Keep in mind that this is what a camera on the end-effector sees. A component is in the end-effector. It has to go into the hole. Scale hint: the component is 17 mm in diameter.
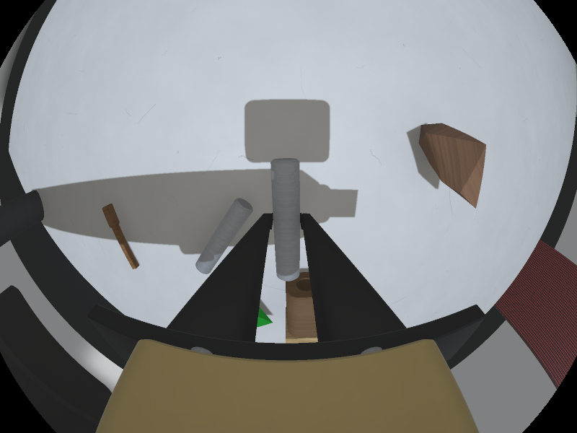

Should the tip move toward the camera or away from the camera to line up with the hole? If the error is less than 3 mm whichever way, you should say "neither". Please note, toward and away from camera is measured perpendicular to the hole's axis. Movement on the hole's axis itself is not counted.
away
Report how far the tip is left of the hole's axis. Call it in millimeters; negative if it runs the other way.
14.4
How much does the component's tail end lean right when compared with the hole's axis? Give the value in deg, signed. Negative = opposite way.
0
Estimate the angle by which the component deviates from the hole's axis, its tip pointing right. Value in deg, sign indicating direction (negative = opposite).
0
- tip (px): [288, 275]
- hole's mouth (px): [306, 284]
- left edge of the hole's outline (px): [296, 284]
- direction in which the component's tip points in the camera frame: [0.02, 0.94, 0.34]
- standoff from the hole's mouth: 24.0 mm
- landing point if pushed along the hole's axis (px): [288, 297]
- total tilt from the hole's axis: 0°
